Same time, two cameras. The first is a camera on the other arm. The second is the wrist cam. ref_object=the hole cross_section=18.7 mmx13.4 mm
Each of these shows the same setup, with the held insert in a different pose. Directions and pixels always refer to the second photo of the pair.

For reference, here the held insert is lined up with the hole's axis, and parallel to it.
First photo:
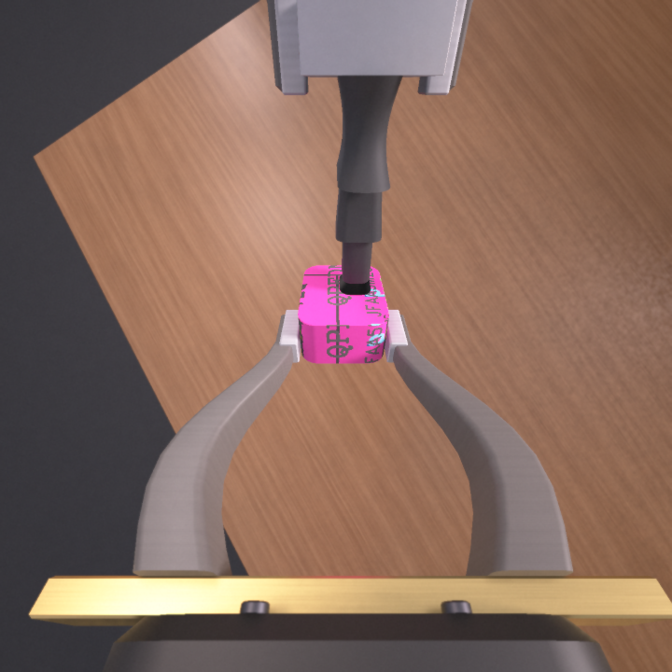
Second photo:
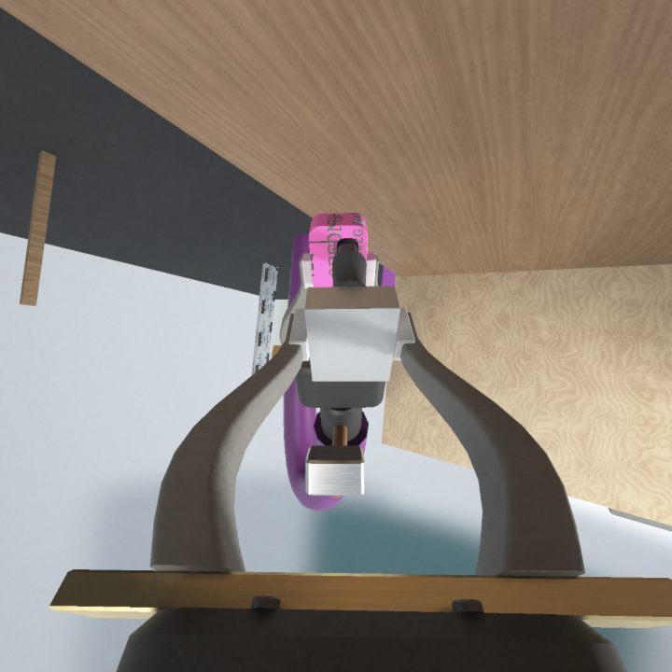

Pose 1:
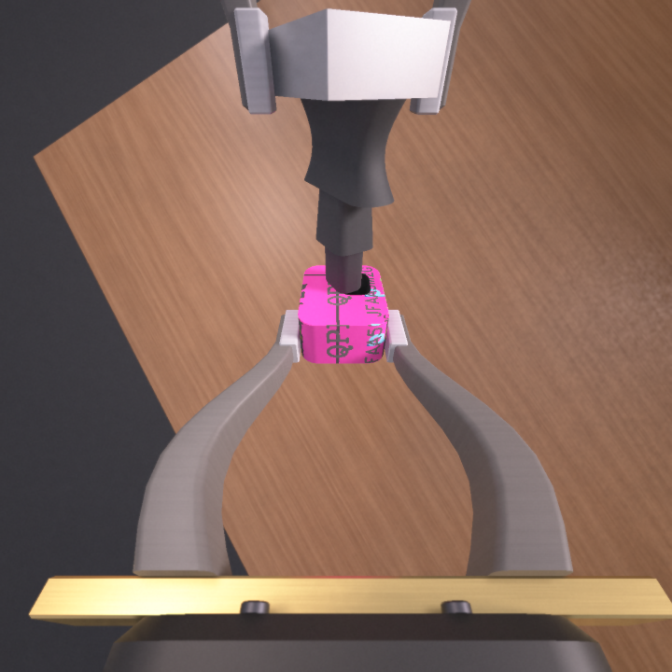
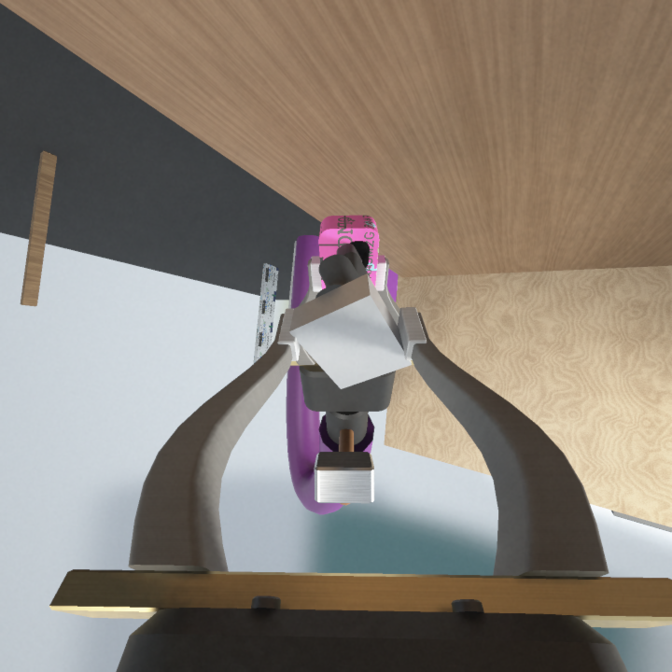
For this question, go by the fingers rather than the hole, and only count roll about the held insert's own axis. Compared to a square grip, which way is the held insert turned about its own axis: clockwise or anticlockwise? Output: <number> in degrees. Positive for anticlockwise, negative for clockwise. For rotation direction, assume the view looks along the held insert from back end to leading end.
29
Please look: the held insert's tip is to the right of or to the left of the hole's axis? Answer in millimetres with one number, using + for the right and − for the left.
-5.1
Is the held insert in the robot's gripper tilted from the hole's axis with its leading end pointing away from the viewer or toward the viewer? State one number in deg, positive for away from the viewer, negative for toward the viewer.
0
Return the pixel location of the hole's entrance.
(357, 255)
